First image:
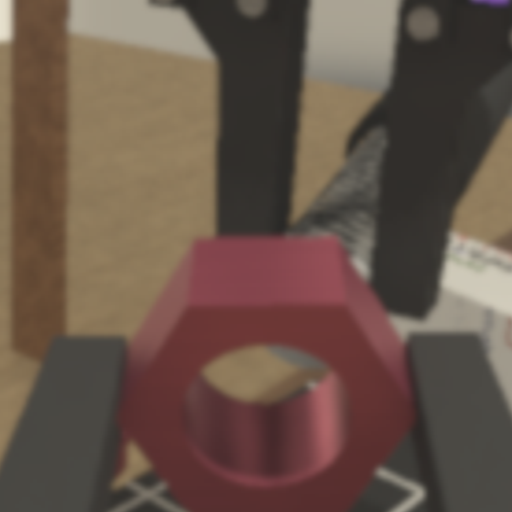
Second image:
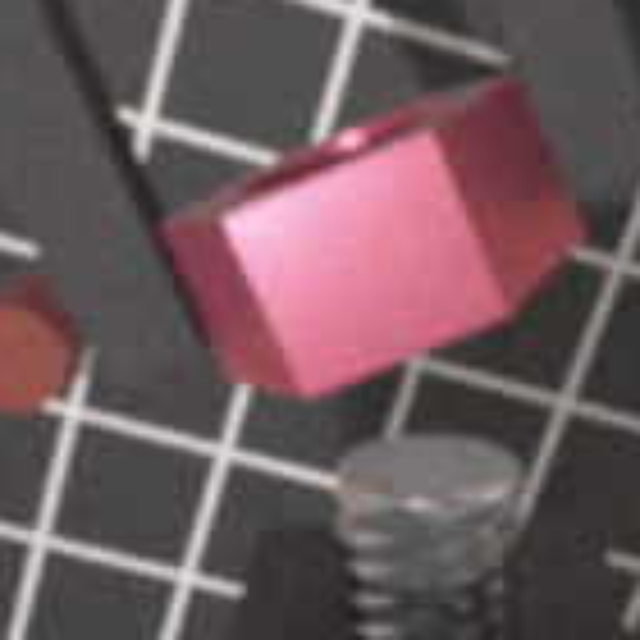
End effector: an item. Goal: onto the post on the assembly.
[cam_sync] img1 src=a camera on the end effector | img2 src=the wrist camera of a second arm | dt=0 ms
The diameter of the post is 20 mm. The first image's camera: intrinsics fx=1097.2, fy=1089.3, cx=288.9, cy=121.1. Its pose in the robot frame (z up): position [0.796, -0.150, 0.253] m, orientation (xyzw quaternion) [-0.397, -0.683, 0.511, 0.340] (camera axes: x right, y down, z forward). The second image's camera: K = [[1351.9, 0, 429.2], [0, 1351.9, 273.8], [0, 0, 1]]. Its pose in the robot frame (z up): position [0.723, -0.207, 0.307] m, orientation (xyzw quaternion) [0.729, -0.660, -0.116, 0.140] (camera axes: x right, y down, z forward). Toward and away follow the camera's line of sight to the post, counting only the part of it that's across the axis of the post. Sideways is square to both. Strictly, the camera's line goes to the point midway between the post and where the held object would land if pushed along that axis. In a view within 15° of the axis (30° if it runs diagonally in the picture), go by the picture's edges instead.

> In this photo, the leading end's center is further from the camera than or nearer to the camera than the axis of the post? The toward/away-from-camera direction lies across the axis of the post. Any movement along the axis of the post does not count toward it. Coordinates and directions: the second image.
Nearer
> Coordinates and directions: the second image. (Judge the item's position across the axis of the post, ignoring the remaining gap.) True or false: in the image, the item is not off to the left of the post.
False
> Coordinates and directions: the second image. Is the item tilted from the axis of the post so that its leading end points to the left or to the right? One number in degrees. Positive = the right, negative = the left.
23
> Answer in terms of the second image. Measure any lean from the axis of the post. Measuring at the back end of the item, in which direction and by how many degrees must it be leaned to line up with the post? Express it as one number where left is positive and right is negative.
-23°
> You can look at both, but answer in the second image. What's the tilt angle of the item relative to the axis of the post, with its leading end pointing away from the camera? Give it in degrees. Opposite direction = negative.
1
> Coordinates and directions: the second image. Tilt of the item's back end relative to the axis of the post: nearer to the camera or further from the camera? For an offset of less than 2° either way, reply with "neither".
neither
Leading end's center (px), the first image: (266, 339)
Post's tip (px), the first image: (299, 317)
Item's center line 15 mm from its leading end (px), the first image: (267, 407)
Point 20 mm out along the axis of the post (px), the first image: (246, 392)
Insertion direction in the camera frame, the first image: [0.37, -0.36, 0.86]
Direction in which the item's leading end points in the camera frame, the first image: [-0.02, -0.38, 0.93]
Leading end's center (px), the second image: (407, 313)
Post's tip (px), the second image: (428, 463)
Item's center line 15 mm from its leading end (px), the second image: (344, 170)
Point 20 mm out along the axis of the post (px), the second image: (428, 274)
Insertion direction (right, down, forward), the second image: [0.00, 0.98, 0.20]
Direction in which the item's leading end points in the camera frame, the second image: [0.39, 0.90, 0.21]
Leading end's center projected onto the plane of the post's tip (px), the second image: (407, 489)
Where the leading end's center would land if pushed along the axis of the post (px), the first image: (312, 276)
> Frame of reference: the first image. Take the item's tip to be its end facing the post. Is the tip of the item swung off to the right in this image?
No.
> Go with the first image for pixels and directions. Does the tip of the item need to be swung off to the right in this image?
Yes.
